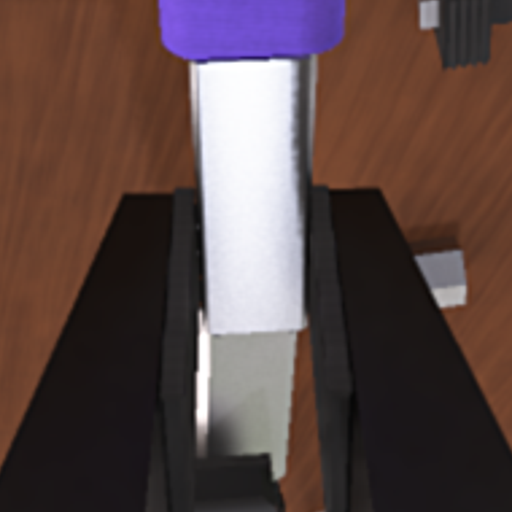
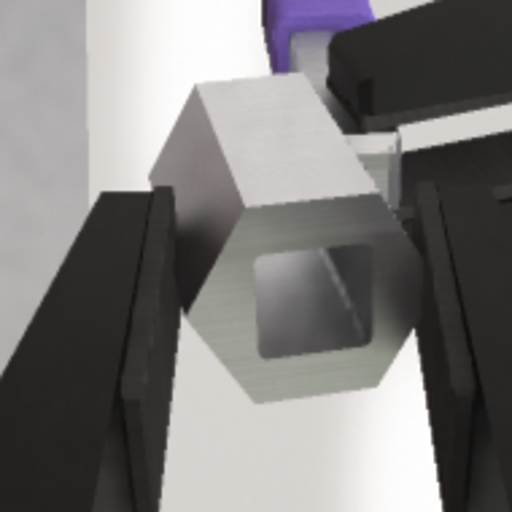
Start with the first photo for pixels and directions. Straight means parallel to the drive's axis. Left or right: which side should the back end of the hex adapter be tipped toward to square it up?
Right
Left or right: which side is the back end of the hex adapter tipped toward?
Left
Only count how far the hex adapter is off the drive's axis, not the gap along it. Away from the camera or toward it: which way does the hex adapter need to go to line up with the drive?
toward
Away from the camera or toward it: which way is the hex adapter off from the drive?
away
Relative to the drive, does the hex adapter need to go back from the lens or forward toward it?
Forward toward the lens, 14.6 mm.
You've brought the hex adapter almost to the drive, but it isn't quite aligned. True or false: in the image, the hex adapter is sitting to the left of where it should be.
True
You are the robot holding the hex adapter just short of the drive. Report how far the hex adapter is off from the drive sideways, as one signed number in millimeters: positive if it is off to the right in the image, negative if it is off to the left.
-5.9 mm
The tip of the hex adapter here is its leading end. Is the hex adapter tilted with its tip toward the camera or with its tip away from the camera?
It's tilted 7° with its tip away from the camera.
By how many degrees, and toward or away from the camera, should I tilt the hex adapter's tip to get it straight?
7 degrees, toward the camera.
